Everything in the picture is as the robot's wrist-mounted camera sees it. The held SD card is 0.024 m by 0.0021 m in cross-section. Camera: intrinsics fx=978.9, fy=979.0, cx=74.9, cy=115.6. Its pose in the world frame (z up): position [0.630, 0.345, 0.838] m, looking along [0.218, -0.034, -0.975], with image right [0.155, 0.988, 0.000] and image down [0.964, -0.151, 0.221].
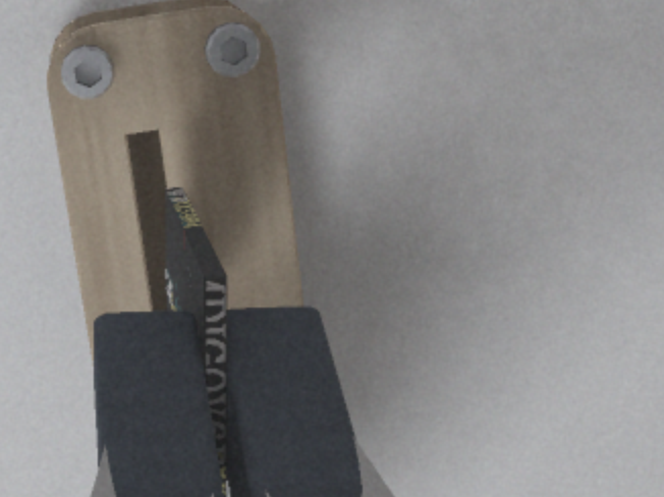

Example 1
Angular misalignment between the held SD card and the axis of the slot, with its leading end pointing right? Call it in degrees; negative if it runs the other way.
-1.6
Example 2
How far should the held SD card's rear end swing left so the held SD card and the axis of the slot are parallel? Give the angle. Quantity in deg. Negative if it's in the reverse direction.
1.6
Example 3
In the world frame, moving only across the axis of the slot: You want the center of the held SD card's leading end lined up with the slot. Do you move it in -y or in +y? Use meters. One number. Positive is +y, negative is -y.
-0.0010
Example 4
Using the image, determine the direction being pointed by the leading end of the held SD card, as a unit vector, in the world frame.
[0.04, -0.02, -1.00]
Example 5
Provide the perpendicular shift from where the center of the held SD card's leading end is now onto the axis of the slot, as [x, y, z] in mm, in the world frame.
[-4.4, -1.0, 0.0]
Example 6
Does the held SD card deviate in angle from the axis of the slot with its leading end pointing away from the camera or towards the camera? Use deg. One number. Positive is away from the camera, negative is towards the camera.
2.2
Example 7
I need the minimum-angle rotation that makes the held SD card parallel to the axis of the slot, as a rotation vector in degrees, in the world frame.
[1, 2, 0]
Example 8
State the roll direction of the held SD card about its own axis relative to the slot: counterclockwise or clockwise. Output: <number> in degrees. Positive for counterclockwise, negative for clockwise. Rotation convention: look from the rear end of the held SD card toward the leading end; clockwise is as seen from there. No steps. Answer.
-7.4
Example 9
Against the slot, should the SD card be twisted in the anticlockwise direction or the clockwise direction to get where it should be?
anticlockwise
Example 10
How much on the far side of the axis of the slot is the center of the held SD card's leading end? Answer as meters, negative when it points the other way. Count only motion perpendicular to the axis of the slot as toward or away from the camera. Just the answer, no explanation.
0.0044
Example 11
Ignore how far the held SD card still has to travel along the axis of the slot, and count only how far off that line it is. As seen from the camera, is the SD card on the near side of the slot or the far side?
far
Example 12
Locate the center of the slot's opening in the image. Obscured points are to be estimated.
[157, 228]
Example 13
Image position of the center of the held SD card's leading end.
[174, 281]
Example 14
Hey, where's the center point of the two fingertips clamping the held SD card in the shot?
[203, 347]
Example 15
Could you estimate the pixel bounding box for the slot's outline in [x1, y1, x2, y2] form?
[126, 130, 185, 322]
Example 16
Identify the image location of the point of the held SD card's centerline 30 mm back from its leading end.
[212, 391]
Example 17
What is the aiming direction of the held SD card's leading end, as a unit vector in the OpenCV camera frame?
[-0.02, -0.18, 0.98]
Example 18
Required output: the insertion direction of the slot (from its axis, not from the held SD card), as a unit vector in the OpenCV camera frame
[0.00, -0.22, 0.98]
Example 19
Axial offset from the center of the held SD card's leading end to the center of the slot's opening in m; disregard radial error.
0.0080 m
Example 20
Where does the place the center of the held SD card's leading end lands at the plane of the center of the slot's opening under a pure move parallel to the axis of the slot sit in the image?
[168, 258]
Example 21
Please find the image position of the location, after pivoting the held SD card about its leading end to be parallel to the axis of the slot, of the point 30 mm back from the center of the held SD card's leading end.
[206, 404]
